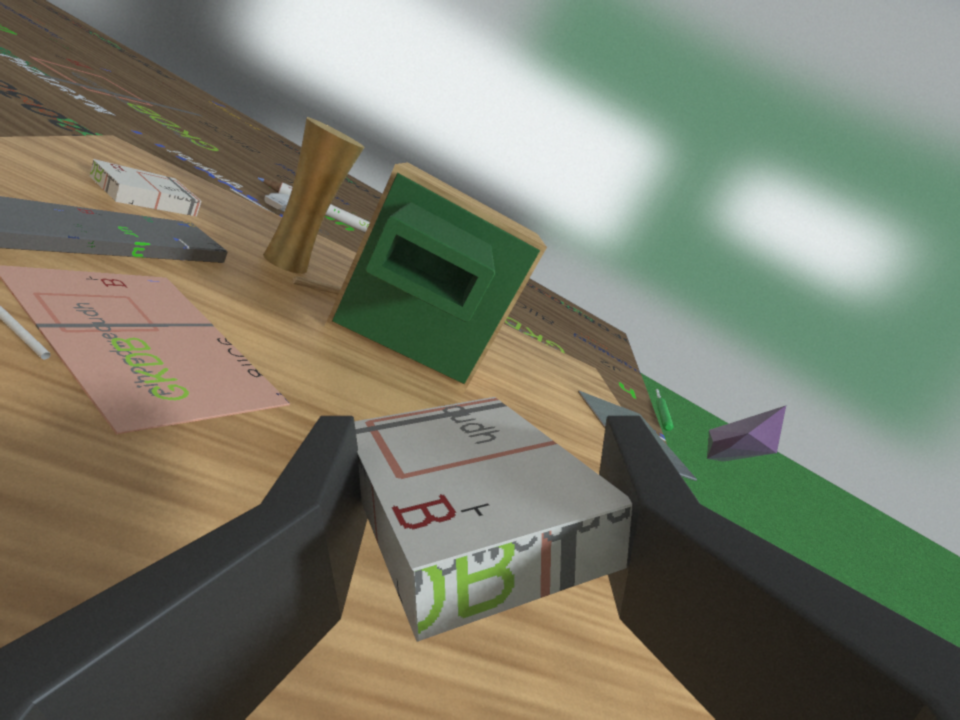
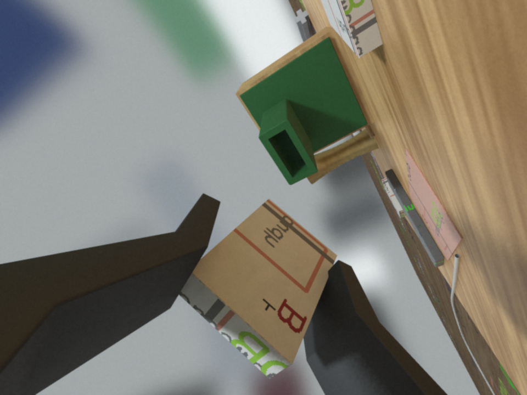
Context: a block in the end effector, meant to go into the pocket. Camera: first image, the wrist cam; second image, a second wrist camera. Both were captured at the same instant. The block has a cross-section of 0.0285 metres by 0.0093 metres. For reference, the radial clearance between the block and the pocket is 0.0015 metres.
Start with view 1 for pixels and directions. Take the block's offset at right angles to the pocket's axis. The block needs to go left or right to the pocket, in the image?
Left
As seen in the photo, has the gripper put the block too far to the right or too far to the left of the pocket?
It has put it too far to the right.
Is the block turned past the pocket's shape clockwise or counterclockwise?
counterclockwise
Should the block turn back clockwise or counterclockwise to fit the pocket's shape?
clockwise
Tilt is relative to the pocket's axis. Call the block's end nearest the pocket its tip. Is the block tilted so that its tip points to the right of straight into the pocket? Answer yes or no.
no
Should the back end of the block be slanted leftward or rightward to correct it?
It should be slanted leftward.
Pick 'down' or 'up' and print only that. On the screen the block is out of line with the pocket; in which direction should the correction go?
up
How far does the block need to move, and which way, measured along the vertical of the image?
10 mm toward the top
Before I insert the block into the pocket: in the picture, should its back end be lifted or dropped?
Dropped
